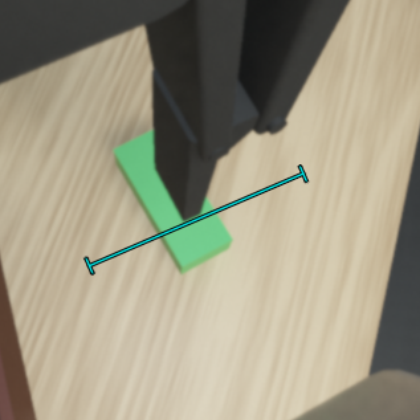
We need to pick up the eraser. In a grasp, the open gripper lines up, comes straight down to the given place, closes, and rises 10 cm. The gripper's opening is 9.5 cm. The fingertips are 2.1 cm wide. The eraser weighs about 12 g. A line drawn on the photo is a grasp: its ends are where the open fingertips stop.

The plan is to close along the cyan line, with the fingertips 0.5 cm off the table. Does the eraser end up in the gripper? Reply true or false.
true
